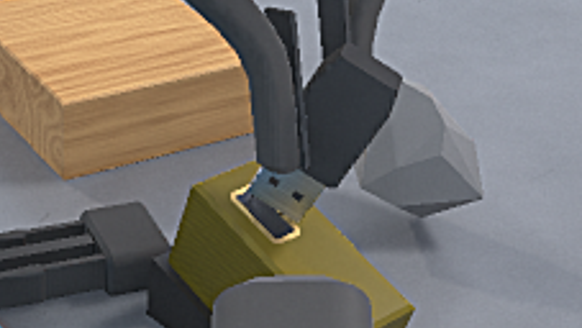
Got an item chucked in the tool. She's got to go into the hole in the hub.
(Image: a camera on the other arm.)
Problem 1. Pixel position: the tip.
[275, 201]
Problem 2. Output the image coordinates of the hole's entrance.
[265, 213]
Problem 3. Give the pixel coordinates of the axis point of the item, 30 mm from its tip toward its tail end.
[351, 95]
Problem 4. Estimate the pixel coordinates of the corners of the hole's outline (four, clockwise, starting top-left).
[234, 196], [254, 188], [296, 231], [275, 240]
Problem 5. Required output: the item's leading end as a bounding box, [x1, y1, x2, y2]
[245, 178, 304, 224]
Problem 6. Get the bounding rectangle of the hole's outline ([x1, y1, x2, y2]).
[234, 188, 296, 240]
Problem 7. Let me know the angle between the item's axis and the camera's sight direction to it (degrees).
52°
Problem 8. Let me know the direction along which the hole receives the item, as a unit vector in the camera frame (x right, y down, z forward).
[-0.27, 0.74, 0.62]
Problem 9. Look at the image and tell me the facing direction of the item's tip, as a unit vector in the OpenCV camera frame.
[-0.47, 0.69, 0.55]
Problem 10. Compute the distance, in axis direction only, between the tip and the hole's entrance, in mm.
2.0 mm
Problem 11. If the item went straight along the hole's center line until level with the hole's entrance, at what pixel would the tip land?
[272, 209]
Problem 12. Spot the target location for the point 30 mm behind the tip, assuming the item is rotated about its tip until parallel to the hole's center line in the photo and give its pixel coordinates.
[317, 86]
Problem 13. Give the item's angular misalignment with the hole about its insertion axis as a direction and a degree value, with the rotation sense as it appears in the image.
anticlockwise 31 deg
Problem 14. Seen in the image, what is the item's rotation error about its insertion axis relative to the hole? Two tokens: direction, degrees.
anticlockwise 31
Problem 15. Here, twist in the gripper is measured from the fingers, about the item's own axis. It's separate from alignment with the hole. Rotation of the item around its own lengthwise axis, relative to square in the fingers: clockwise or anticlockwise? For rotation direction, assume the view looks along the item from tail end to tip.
Anticlockwise
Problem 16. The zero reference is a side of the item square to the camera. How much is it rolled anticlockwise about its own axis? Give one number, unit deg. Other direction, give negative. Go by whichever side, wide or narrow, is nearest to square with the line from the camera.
6
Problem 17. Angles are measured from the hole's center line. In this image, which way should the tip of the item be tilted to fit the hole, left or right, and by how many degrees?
Right, 12 degrees
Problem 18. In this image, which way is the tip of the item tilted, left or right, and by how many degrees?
Left, 12 degrees
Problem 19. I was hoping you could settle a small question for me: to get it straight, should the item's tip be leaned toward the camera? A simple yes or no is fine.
No
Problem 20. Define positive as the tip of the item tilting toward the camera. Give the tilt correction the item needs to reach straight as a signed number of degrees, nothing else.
-4
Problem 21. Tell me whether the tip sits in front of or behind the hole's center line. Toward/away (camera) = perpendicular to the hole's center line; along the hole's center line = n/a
Behind
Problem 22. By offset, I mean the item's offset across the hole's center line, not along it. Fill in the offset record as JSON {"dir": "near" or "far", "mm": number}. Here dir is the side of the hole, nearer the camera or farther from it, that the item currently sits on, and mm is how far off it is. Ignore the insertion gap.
{"dir": "far", "mm": 2.0}
